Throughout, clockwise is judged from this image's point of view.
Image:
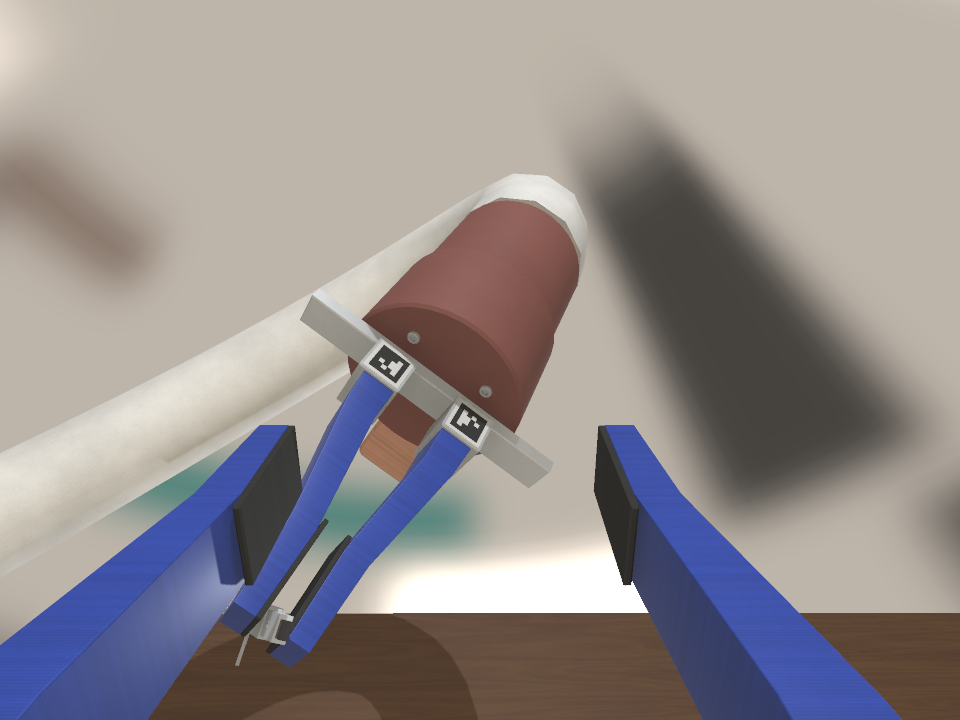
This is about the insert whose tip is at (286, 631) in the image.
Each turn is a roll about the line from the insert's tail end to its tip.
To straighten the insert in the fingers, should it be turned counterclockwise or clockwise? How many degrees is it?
clockwise, 19 degrees
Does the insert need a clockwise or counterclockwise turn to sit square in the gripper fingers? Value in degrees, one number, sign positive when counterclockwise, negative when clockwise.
-19
